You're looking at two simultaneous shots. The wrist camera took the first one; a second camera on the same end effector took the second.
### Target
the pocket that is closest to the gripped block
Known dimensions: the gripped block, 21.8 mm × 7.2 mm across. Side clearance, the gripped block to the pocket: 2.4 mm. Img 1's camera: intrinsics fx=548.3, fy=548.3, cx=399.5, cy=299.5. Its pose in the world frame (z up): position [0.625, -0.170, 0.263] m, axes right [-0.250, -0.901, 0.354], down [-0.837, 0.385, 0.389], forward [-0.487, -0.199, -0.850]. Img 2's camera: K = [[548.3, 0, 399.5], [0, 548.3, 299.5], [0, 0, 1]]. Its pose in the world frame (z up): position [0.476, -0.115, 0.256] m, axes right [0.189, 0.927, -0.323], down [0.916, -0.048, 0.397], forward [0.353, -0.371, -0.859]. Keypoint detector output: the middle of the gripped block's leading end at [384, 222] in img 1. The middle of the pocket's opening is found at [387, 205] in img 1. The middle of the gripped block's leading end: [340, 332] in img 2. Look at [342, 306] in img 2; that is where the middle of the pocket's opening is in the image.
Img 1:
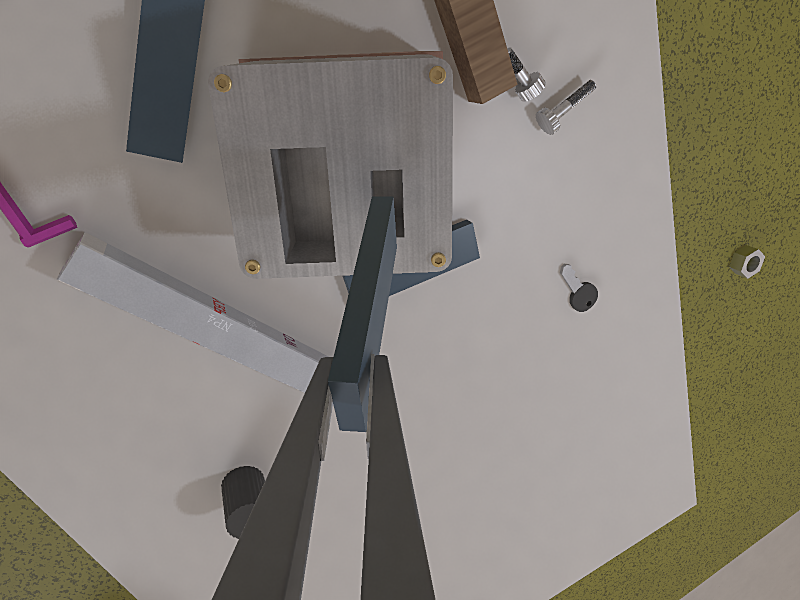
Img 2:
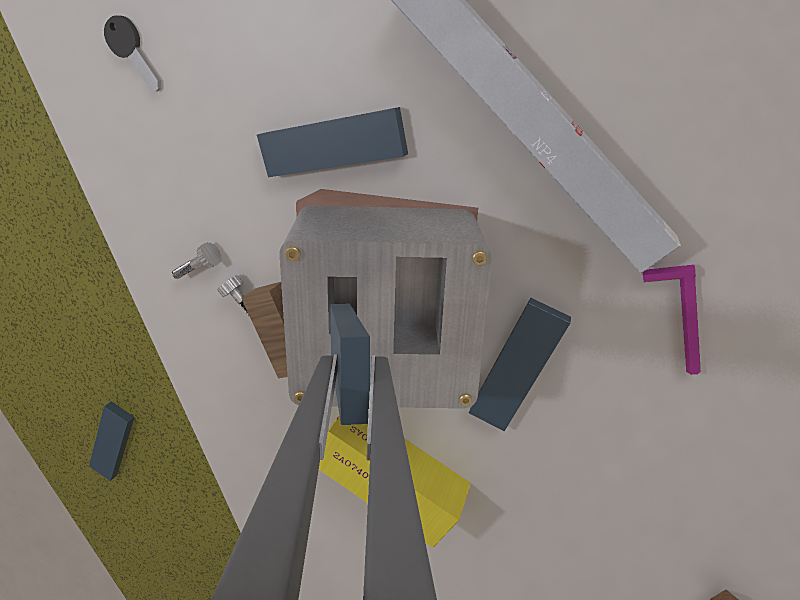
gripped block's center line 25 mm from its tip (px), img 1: [375, 271]
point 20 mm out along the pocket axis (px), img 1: [387, 220]
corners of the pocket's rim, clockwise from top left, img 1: [370, 170], [402, 169], [404, 237], [374, 238]
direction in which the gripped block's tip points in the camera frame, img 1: [0.10, -0.71, 0.70]
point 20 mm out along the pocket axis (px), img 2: [338, 329]
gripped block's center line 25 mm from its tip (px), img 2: [343, 344]
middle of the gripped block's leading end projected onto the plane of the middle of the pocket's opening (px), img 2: [344, 306]
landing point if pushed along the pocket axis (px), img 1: [385, 205]
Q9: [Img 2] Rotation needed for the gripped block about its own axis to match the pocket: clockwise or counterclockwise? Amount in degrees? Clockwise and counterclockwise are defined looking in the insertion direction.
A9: 0.0°
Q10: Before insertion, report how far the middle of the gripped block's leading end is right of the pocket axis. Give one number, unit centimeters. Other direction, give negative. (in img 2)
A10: +0.1
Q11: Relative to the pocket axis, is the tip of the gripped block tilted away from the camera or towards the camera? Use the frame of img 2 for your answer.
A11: away
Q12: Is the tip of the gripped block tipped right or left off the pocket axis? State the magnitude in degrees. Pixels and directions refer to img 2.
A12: 4.1° left
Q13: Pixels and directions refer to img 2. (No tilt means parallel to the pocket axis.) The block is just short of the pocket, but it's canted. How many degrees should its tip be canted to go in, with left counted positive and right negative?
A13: -4.1°
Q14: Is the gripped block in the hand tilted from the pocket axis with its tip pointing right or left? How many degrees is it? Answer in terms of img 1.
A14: 6.2° right
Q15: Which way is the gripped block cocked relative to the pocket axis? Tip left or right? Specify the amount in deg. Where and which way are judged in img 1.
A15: 6.2° right
